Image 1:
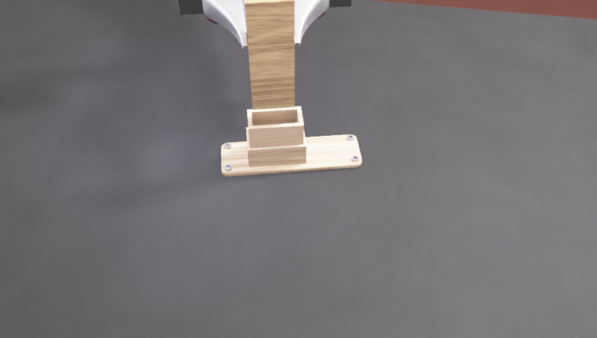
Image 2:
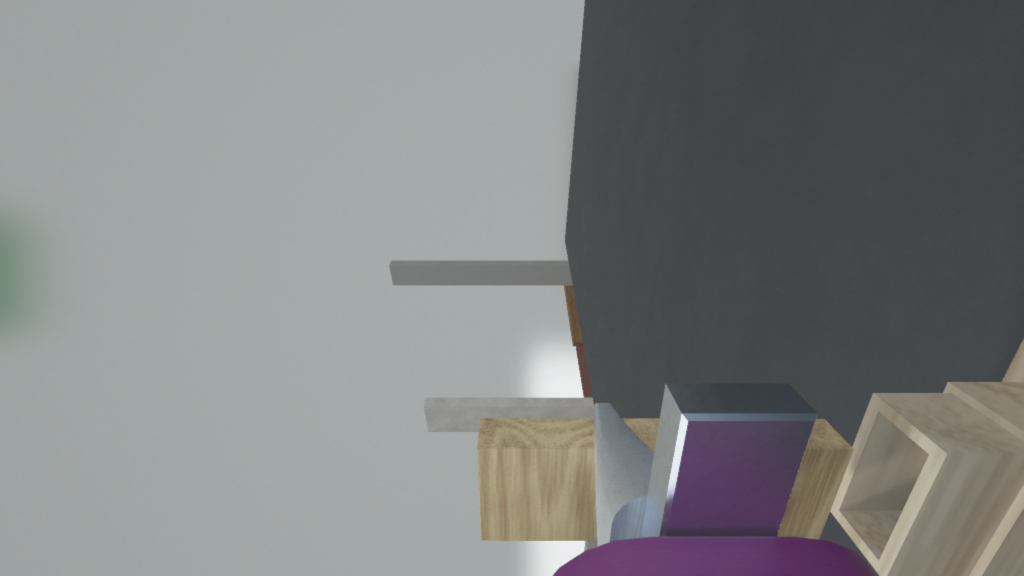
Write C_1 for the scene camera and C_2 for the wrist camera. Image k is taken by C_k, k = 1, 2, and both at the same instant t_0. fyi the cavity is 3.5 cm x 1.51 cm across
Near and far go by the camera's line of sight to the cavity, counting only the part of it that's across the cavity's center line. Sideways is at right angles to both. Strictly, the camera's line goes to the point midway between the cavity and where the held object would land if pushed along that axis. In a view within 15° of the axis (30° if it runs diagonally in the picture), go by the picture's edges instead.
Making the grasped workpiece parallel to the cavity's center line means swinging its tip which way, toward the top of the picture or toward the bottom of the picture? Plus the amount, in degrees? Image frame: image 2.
0°

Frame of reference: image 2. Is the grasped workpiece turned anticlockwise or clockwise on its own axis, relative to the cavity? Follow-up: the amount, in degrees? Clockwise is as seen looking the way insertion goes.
0°

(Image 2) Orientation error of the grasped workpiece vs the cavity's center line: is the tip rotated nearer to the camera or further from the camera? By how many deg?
0°

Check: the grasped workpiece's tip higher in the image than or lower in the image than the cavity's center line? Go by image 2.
Higher

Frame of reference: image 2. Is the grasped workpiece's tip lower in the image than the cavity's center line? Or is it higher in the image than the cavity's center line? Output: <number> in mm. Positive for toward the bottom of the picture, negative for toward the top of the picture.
-1.1
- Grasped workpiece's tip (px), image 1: x=273, y=103
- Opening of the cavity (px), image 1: x=275, y=117
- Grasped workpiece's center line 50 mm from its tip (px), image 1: x=271, y=47
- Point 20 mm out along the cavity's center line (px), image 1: x=274, y=97
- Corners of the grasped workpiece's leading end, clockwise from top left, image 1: x=252, y=100, x=293, y=97, x=294, y=107, x=252, y=110
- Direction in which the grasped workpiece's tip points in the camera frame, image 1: [-0.01, 0.67, 0.74]
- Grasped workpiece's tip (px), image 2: x=822, y=480
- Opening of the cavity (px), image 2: x=878, y=485
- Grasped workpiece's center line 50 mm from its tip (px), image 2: x=626, y=480
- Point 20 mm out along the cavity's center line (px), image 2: x=799, y=485
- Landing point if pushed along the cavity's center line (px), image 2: x=877, y=480
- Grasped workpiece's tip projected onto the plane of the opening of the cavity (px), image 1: x=273, y=118

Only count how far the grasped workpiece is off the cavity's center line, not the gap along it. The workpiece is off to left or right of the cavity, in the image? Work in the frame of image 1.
Left
